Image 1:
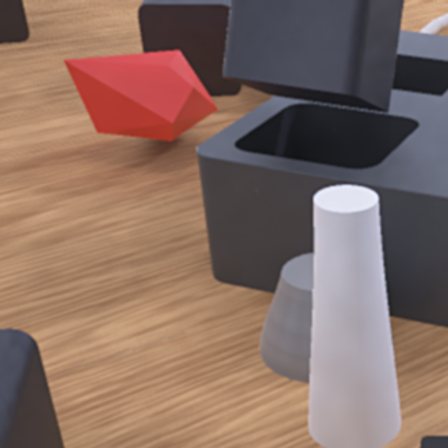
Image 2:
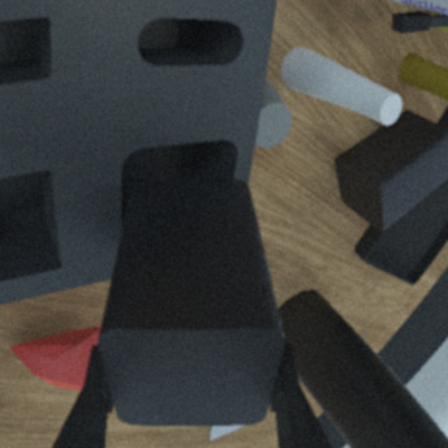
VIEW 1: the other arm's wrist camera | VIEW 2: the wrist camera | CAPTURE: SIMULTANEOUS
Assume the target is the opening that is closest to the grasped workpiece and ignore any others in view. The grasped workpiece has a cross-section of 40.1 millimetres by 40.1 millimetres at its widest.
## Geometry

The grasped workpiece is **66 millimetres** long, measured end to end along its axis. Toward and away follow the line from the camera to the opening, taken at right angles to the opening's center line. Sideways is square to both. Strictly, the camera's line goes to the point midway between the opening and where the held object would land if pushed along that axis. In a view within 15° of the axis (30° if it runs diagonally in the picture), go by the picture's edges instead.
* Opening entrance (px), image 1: (330, 133)
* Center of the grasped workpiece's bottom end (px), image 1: (309, 95)
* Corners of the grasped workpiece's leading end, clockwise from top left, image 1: (216, 74), (355, 95), (392, 113), (270, 95)
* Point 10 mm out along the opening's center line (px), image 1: (328, 100)
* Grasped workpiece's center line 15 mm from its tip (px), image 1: (316, 43)
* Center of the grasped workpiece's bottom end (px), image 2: (191, 229)
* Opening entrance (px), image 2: (179, 200)
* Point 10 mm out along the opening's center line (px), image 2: (191, 213)
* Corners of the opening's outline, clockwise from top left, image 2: (121, 151), (240, 138), (224, 238), (122, 261)
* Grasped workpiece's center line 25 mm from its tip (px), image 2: (191, 274)
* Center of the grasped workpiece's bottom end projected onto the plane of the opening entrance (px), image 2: (178, 214)
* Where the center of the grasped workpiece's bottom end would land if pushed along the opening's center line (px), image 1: (311, 130)

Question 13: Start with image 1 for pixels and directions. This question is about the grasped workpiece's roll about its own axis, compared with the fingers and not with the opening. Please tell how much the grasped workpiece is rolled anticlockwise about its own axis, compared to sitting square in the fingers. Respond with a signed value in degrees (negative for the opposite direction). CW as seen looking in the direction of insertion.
0

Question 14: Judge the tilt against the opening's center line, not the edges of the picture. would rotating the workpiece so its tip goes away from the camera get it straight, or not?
yes

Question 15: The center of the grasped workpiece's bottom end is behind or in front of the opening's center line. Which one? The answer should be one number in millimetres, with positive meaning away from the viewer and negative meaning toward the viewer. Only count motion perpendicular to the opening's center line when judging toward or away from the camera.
3

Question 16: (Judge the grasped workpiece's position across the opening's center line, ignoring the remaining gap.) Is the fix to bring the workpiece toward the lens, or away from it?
Toward the lens, 3 mm.

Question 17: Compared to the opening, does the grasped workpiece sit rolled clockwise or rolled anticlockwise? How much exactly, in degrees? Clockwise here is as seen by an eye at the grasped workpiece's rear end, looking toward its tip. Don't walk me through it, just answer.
Anticlockwise, 5°

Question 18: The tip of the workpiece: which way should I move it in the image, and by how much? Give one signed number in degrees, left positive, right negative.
-11°

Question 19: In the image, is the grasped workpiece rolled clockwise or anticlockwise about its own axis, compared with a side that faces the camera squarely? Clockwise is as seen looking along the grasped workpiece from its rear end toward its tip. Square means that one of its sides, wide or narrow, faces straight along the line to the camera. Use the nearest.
Clockwise

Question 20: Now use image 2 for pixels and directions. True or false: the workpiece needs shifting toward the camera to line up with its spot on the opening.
True
